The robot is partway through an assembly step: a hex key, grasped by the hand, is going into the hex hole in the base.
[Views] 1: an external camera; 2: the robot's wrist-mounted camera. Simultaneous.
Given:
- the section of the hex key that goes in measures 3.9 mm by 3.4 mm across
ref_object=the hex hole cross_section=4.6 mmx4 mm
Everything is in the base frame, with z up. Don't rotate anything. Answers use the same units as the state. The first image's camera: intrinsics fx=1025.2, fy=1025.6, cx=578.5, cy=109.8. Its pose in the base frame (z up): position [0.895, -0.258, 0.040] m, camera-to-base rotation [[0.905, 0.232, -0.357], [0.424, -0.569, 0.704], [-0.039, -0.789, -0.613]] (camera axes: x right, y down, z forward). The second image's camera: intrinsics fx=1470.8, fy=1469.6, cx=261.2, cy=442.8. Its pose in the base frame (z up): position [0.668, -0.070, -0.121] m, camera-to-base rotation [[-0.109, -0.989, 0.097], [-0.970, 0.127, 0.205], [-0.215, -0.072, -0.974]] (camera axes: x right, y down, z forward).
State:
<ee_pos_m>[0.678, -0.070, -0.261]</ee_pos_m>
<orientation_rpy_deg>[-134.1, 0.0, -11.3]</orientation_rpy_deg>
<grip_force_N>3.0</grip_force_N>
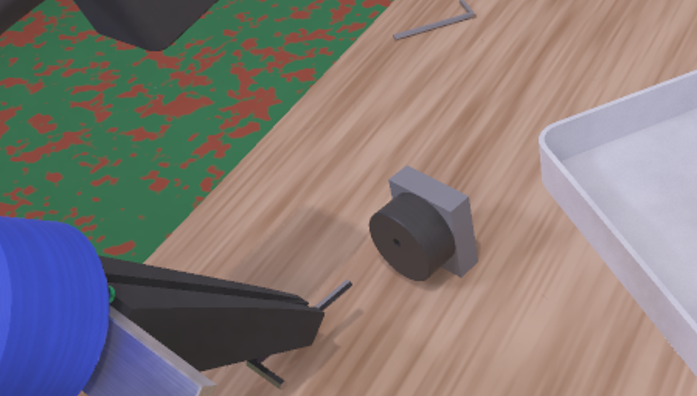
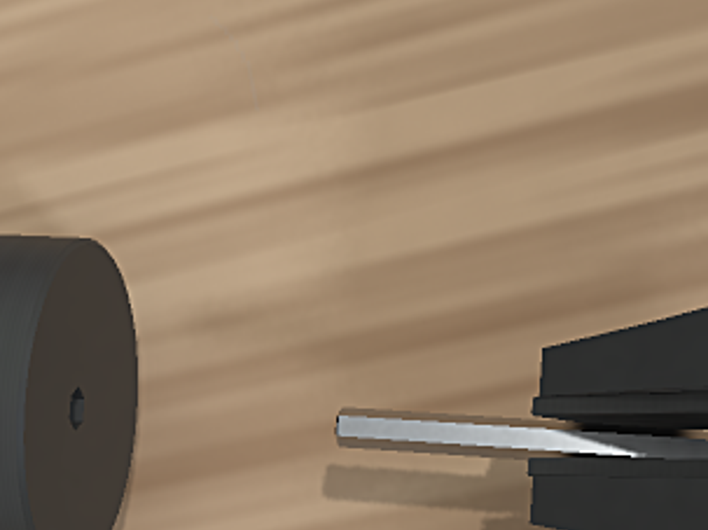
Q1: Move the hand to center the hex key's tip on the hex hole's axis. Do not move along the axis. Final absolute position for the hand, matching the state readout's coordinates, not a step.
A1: [0.678, -0.070, -0.261]
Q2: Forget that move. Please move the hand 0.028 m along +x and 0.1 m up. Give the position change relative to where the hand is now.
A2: [0.028, 0.000, 0.100]
